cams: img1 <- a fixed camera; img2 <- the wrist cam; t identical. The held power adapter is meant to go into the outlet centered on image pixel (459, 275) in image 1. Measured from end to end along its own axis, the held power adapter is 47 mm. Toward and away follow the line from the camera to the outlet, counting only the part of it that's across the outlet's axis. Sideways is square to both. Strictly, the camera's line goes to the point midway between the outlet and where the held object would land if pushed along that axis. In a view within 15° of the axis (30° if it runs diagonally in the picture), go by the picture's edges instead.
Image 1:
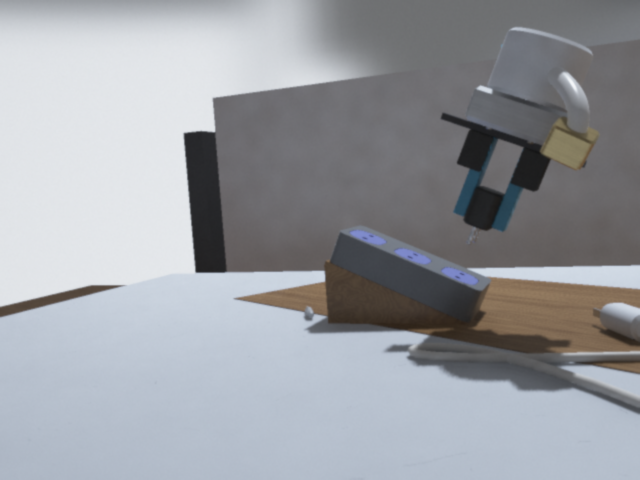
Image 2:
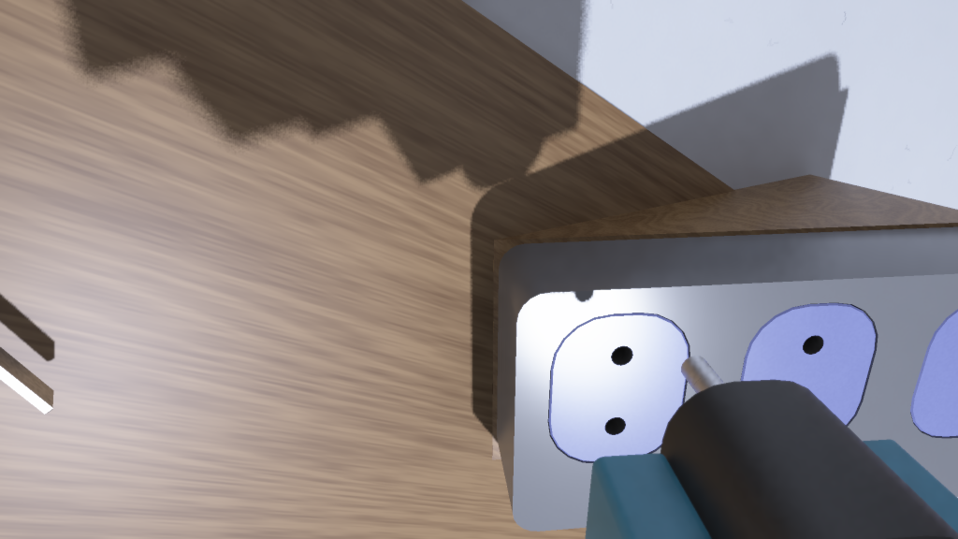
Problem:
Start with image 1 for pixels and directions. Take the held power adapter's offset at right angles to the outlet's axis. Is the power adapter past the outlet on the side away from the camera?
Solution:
No

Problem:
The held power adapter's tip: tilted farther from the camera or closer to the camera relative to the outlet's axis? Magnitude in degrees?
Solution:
0°

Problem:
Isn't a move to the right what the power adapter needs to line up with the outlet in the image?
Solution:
Yes

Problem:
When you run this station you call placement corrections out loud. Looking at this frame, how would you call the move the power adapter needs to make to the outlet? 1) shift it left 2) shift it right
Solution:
2
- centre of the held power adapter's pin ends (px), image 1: (470, 242)
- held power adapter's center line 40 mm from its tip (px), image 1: (488, 198)
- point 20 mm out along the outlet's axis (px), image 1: (468, 254)
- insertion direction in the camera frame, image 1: [-0.31, 0.92, 0.23]
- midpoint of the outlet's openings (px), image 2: (618, 391)
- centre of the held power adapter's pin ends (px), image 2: (684, 413)
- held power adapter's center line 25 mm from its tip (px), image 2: (758, 522)
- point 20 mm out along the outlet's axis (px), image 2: (648, 447)
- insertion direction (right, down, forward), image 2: [-0.10, -0.38, 0.92]
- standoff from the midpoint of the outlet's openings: 33.6 mm
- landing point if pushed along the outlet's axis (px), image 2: (623, 322)
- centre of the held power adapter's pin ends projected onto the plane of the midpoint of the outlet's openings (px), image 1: (456, 279)
